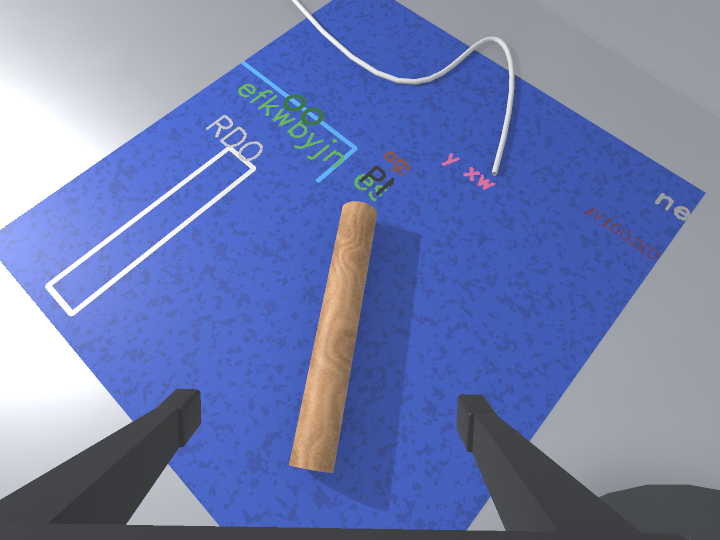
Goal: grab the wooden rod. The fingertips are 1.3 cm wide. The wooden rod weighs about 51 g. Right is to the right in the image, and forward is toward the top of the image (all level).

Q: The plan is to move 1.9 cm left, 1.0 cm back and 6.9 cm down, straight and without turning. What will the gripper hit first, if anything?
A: Nothing

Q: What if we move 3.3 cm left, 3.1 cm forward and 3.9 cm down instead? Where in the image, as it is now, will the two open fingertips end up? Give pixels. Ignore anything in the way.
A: (171, 353) and (372, 356)

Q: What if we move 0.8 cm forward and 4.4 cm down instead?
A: (231, 399) and (436, 403)
